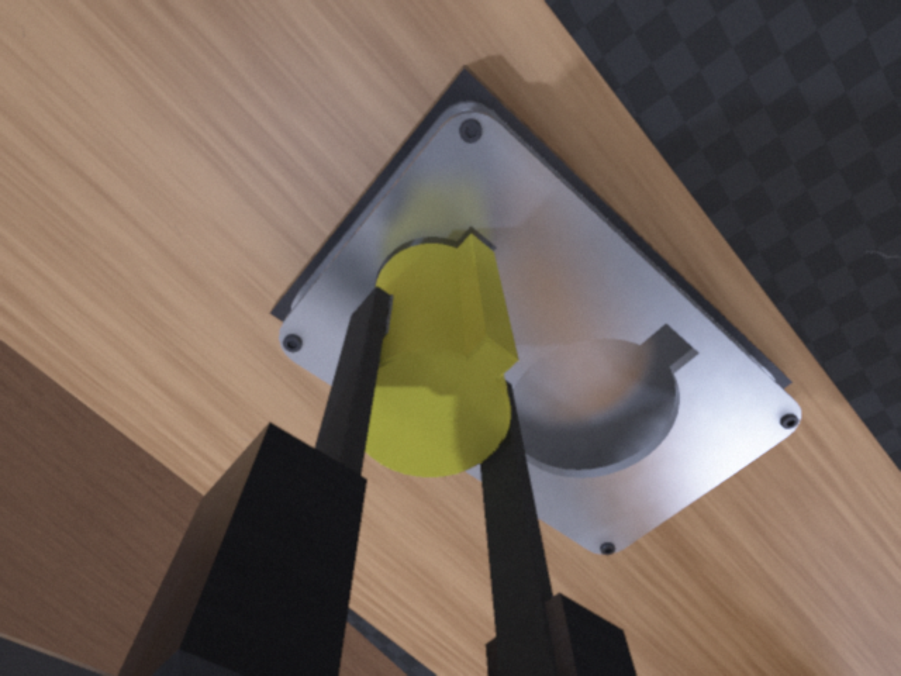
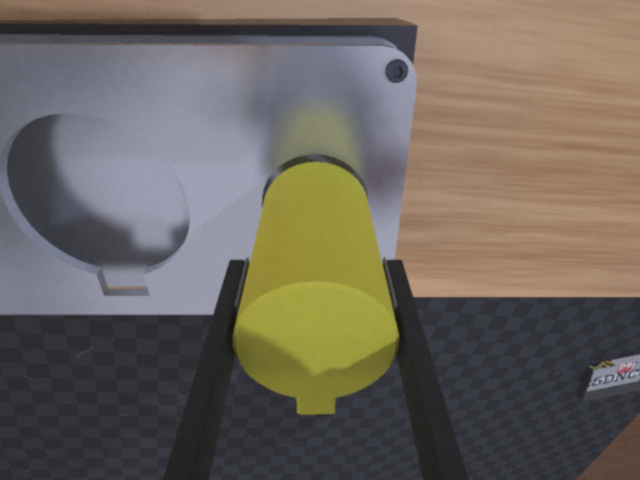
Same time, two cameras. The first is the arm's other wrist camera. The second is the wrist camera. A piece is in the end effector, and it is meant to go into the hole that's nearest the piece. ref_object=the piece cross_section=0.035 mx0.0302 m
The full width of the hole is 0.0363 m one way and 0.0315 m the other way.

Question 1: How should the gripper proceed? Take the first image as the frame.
It's lined up and straight, so slide it straight in.
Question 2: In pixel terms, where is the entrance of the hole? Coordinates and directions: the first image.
(432, 292)
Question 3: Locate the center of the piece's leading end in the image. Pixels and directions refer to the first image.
(432, 296)
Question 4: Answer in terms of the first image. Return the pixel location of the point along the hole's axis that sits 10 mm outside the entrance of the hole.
(432, 308)
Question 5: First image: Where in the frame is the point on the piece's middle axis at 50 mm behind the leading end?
(430, 411)
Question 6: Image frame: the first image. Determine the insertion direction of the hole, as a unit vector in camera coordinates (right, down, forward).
[-0.02, -0.50, 0.87]
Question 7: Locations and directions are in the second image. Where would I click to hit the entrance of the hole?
(315, 205)
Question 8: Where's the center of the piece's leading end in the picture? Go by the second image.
(316, 210)
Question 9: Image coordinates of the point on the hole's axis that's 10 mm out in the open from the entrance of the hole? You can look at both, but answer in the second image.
(314, 222)
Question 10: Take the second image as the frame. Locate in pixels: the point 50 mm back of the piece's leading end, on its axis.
(316, 339)
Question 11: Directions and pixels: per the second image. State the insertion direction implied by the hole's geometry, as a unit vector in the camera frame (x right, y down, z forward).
[-0.01, -0.54, 0.84]
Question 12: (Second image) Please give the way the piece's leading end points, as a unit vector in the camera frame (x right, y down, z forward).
[-0.01, -0.54, 0.84]
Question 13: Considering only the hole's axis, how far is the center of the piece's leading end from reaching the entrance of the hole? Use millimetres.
3.2 mm
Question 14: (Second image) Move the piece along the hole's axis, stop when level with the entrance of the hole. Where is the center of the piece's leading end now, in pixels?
(316, 205)
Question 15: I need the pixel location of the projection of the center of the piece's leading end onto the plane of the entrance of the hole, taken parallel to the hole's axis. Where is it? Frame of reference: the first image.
(432, 291)
